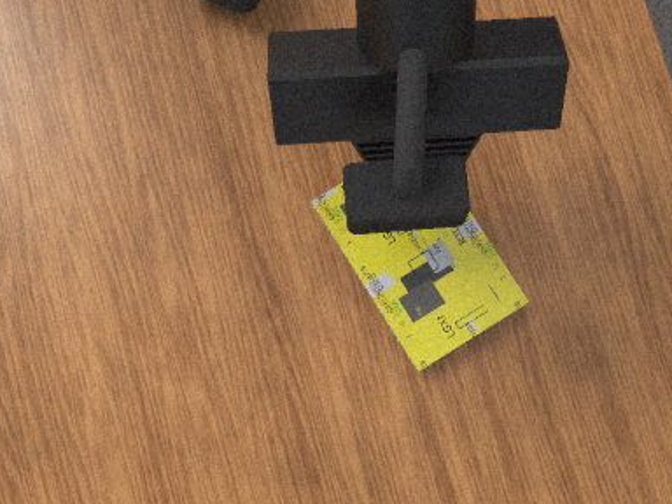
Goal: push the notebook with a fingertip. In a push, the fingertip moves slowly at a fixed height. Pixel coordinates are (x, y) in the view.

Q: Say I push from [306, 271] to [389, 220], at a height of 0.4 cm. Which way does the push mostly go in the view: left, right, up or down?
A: right

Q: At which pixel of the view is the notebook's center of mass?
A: [419, 252]

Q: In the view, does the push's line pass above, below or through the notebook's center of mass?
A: Above it

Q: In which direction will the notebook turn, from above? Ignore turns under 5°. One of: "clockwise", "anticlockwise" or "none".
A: clockwise
